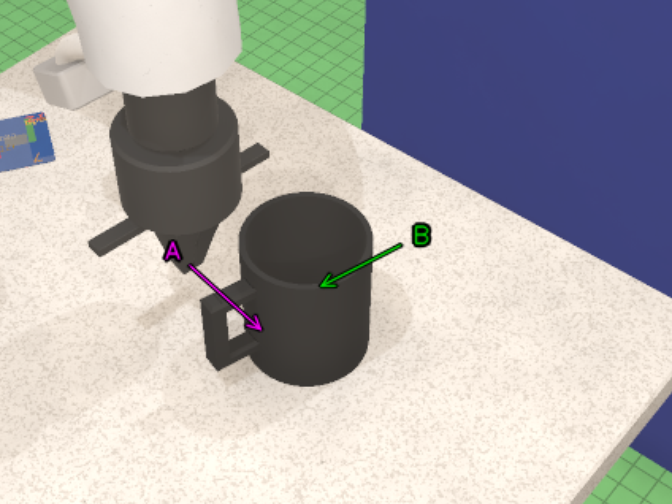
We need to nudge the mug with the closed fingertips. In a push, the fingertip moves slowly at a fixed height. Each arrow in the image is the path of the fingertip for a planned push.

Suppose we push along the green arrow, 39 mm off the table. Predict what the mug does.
It slides along with almost no turn.
